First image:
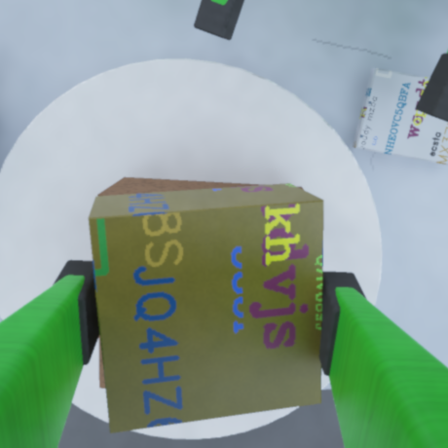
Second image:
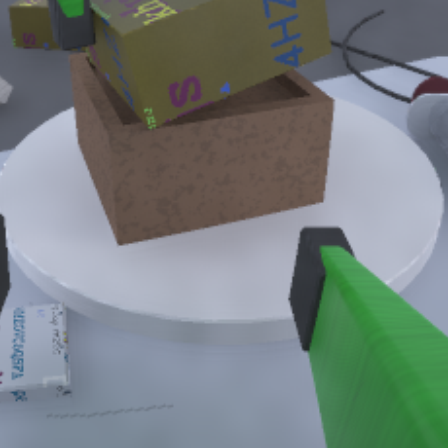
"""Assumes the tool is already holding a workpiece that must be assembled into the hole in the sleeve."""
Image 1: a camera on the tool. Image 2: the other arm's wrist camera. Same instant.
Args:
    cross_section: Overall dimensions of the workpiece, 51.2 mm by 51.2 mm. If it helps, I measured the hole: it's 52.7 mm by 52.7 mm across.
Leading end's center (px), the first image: (200, 281)
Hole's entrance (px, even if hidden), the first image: (201, 302)
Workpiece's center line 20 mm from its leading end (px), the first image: (212, 311)
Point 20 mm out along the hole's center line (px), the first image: (195, 334)
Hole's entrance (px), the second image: (189, 73)
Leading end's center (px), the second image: (201, 56)
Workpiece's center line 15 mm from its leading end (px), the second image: (189, 6)
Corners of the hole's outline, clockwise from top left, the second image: (85, 57), (236, 37), (311, 95), (123, 125)
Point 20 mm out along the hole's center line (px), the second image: (188, 8)
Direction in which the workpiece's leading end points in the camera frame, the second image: [0.24, 0.81, 0.54]
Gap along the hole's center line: 8.9 mm
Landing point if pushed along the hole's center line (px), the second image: (201, 86)
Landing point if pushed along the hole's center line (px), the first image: (202, 270)

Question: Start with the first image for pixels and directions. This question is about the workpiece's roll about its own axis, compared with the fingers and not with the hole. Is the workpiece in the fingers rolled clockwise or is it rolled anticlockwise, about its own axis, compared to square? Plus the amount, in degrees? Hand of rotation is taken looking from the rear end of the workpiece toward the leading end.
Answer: Anticlockwise, 5°

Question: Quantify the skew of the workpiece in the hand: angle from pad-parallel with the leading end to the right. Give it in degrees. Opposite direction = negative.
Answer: -10

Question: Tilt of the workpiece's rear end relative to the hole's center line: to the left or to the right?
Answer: Right

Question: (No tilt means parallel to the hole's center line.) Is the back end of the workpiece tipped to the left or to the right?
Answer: right

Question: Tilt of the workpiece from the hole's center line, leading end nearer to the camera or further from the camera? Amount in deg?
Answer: Further, 3°

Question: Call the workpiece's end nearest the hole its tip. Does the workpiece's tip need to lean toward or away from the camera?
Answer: It needs to lean toward the camera.

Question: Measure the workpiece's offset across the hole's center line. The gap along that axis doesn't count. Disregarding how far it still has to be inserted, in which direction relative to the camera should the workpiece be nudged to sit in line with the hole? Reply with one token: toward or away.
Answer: away

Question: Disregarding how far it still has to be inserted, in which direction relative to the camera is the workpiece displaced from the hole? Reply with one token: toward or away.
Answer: toward

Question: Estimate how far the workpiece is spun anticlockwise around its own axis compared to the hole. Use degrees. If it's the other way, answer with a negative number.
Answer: 5

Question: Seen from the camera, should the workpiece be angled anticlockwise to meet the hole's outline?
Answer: No

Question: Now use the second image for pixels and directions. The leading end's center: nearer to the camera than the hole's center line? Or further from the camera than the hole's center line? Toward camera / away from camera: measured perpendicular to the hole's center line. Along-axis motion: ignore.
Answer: Nearer
